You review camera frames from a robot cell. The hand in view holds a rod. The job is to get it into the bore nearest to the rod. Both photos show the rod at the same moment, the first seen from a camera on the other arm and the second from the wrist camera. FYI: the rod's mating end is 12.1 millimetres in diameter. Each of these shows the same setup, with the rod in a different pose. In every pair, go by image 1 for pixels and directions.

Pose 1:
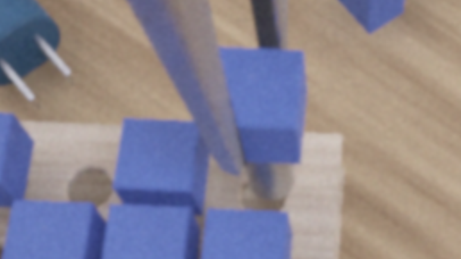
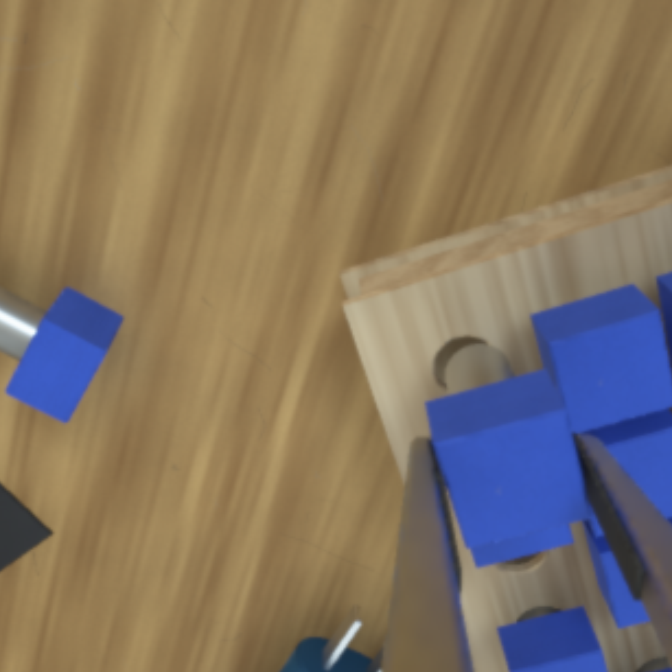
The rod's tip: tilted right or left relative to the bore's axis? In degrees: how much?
left, 1°
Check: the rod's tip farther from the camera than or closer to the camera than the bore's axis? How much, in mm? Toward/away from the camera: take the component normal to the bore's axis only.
closer, 2 mm
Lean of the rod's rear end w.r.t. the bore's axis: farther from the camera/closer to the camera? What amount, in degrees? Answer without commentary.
farther, 1°
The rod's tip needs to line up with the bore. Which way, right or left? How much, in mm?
left, 3 mm

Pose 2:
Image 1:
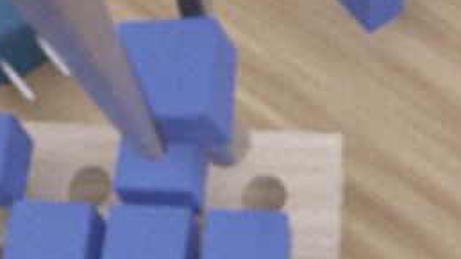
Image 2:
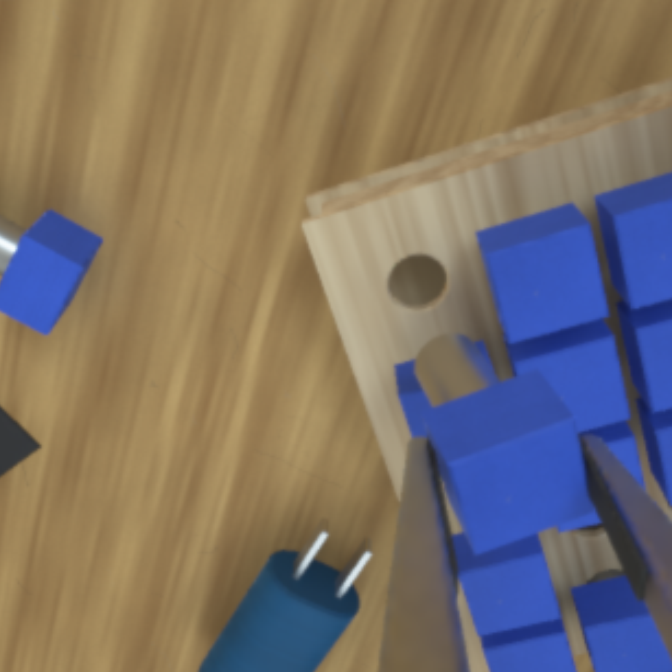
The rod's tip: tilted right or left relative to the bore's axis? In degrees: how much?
right, 10°
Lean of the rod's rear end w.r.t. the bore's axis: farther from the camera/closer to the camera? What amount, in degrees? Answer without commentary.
closer, 6°
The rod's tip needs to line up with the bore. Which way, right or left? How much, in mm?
right, 5 mm

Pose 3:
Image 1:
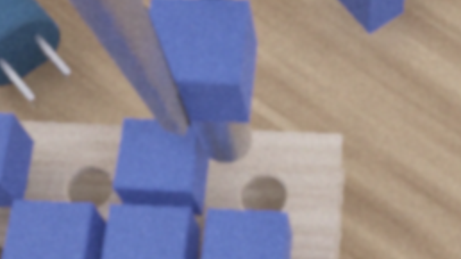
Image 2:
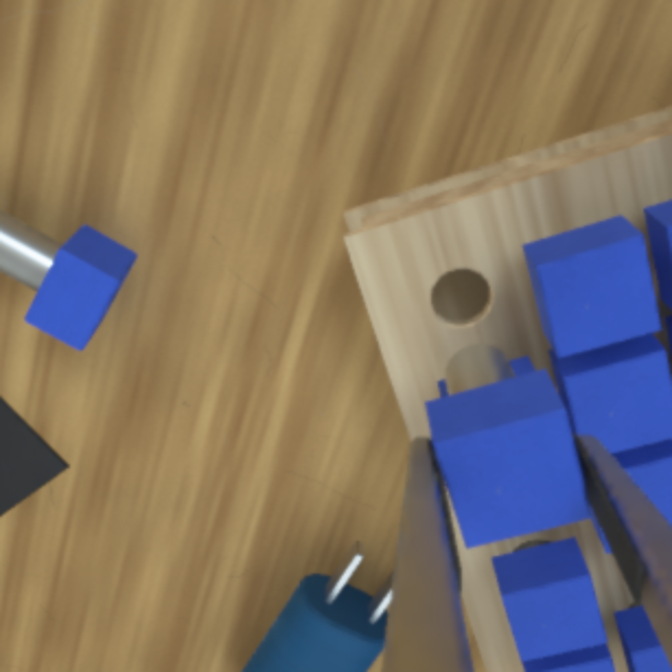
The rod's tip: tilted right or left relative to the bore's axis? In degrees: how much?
0°
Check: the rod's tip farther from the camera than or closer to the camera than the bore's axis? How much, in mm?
farther, 3 mm
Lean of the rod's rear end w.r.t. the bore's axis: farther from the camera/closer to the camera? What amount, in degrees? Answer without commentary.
0°
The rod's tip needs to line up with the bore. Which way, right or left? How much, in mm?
right, 5 mm
